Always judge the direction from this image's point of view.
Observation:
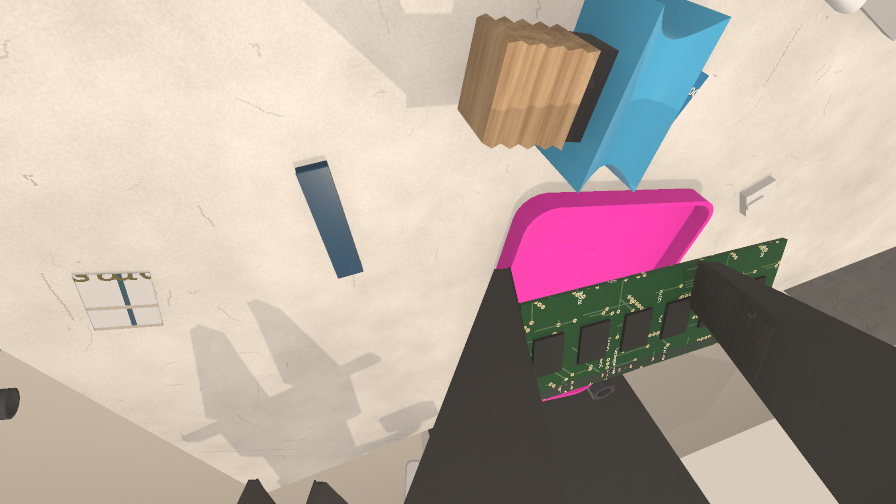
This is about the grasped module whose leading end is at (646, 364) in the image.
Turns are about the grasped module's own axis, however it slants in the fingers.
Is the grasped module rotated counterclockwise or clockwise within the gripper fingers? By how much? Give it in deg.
21° counterclockwise
